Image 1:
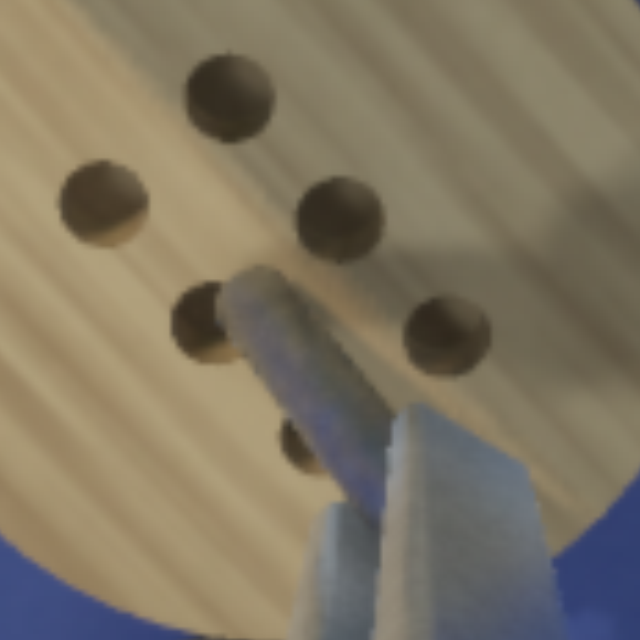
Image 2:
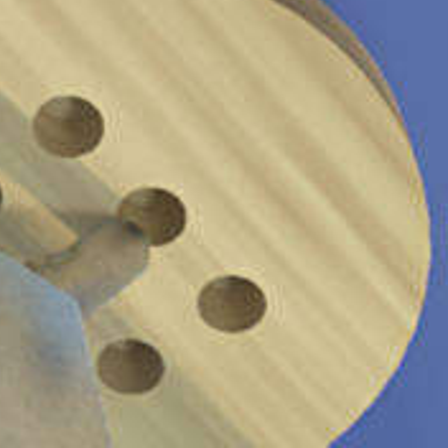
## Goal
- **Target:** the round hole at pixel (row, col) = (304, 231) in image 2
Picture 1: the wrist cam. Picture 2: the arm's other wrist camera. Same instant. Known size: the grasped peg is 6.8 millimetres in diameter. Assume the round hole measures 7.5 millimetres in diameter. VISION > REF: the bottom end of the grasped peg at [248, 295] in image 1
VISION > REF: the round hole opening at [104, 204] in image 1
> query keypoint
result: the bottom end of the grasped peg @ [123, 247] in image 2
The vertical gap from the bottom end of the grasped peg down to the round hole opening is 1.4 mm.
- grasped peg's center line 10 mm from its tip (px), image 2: [85, 276]
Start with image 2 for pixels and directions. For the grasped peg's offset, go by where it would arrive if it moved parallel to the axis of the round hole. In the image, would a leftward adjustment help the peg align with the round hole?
No
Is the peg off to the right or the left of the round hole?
It's off to the left.
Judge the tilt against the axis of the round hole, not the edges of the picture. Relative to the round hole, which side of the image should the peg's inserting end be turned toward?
Left
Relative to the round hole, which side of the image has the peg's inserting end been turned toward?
Right
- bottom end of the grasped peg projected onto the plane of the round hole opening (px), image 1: [248, 290]
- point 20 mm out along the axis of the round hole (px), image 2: [243, 435]
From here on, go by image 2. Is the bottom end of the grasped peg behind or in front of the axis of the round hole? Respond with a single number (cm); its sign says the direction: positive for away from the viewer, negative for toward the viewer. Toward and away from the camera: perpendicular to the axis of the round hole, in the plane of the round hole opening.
-0.85
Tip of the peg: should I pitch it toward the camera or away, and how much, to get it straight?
Toward, 18°
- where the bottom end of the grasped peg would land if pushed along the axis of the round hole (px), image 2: [123, 239]
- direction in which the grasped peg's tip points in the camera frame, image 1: [-0.46, -0.36, 0.81]
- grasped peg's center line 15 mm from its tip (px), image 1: [325, 396]
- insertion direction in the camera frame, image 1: [-0.08, -0.13, 0.99]
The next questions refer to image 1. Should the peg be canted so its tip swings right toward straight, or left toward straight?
Right
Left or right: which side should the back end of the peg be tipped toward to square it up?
Left
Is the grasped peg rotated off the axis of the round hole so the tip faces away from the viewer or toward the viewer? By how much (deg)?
13° toward
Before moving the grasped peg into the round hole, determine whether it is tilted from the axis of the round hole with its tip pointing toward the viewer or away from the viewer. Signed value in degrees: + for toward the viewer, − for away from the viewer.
+13
